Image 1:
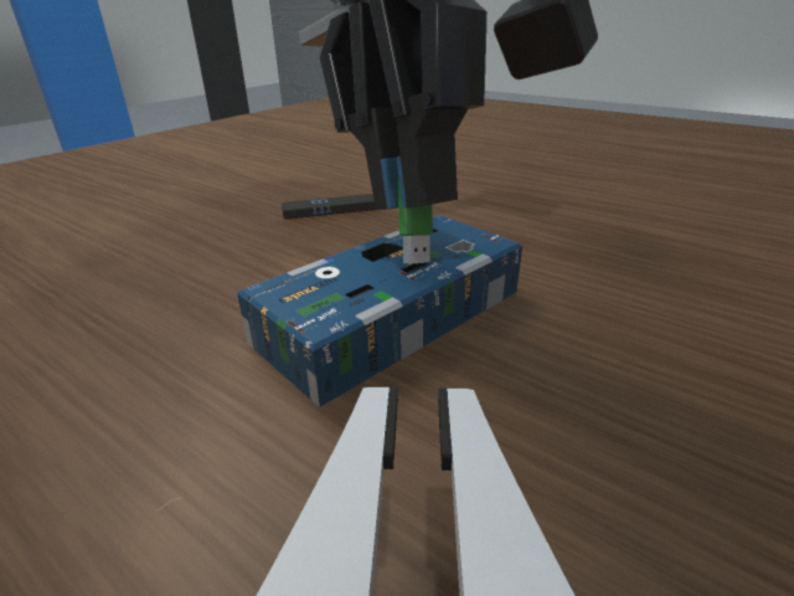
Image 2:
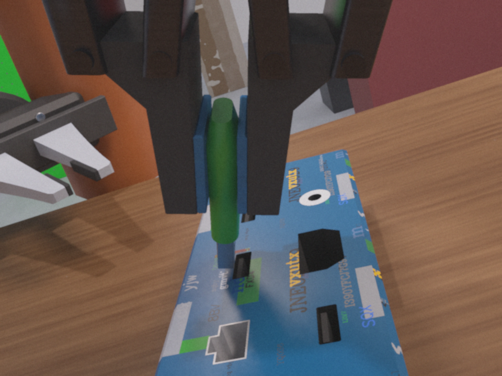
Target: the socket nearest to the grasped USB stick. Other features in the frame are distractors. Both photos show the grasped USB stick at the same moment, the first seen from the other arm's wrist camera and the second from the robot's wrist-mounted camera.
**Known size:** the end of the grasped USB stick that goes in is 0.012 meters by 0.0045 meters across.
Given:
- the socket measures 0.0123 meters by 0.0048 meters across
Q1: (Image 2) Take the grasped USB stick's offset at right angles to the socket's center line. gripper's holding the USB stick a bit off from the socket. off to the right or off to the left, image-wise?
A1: to the left
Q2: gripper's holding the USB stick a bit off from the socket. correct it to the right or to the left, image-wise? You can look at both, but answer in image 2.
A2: to the right
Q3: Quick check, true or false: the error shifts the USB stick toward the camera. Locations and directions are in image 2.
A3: False
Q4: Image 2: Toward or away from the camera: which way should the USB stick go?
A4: Toward the camera
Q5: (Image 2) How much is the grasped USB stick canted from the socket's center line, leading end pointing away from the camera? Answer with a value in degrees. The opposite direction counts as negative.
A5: 19.2
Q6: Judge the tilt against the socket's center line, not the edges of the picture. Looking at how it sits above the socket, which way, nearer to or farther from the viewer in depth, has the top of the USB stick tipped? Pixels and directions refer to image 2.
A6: Toward the viewer
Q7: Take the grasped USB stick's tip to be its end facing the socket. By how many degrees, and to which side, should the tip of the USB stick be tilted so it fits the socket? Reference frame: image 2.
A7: 12.4° to the right
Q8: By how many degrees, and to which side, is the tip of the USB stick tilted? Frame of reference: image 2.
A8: 12.4° to the left
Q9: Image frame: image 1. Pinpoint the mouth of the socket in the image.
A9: [414, 266]
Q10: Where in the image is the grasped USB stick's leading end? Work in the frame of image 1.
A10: [416, 263]
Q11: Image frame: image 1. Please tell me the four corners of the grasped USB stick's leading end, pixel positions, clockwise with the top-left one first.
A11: [403, 263], [422, 261], [430, 262], [410, 264]
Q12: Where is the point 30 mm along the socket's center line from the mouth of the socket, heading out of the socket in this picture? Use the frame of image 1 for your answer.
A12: [414, 201]
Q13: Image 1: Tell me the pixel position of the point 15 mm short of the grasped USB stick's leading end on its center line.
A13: [416, 227]
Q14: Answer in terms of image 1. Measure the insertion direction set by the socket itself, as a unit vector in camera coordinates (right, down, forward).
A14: [0.01, 0.86, 0.51]
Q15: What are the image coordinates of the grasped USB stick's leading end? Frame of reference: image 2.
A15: [227, 252]
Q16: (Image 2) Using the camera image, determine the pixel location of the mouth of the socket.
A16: [242, 264]
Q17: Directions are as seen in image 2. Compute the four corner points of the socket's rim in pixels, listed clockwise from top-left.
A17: [235, 254], [251, 251], [249, 276], [232, 279]
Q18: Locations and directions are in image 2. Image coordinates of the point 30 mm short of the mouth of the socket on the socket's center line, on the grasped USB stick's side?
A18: [208, 170]
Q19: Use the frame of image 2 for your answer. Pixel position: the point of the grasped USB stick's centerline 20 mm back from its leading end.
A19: [225, 199]
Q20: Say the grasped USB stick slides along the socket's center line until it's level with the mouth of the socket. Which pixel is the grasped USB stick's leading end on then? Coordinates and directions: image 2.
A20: [231, 263]
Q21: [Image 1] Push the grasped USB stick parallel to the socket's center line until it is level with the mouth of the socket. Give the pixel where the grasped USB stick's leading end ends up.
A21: [416, 270]
